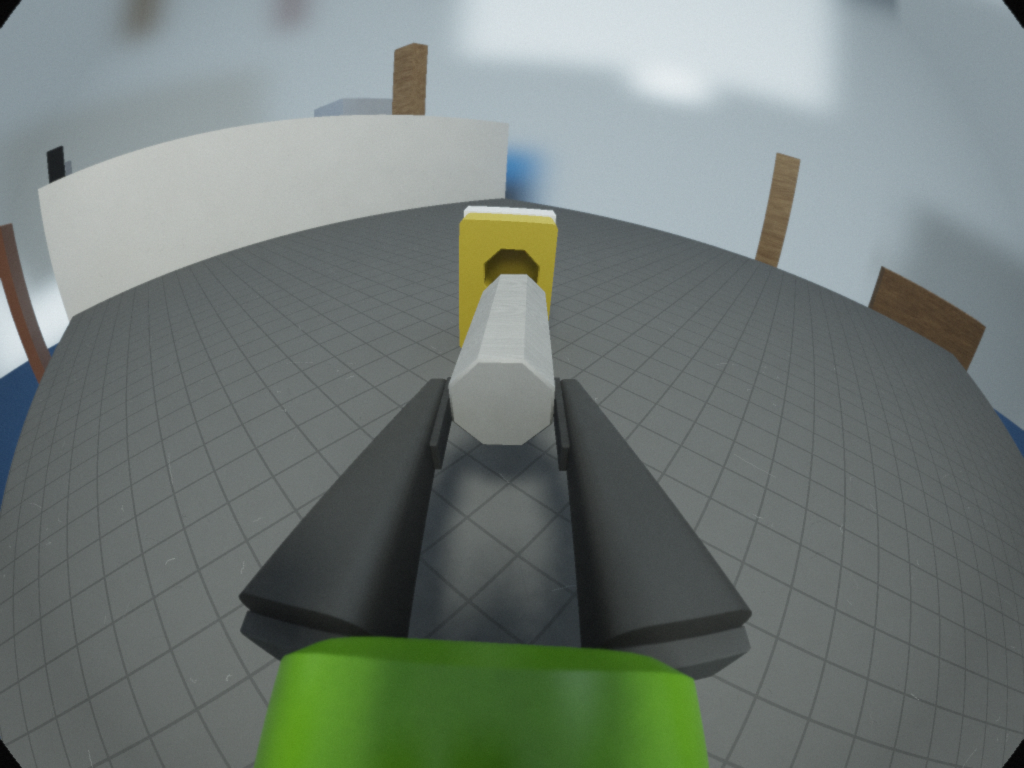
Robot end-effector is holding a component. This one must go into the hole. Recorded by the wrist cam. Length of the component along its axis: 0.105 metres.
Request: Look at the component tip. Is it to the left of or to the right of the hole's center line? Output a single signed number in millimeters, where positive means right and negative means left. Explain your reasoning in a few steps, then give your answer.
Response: Tip at [514, 303], hole at [511, 276]
Gap along the axis ≈ 43.7 mm
Pushed straight in, it lands at [514, 279]
Its miss has a component of 3.6 px right
Scale that way ≈ 1.47 px/mm
Offset = 3.6 / 1.47 = 2.4 mm
=> 2.4

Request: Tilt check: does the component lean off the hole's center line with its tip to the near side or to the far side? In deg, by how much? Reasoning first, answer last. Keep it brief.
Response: If it were straight, the component would be seen about 22° from end-on
It's seen about 19° from end-on
Its tail end leans 22 - 19 = 3° to the near side, so its tip points to the far side
=> 3 deg to the far side

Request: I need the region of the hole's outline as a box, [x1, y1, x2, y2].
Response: [484, 250, 538, 300]

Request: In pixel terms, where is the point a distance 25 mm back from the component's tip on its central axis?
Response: [512, 319]

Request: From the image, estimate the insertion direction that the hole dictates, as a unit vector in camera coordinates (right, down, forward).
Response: [0.02, -0.56, 0.83]

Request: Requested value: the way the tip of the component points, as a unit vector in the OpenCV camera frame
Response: [0.05, -0.51, 0.86]

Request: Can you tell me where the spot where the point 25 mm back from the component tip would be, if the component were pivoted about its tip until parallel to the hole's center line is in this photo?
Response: [513, 321]
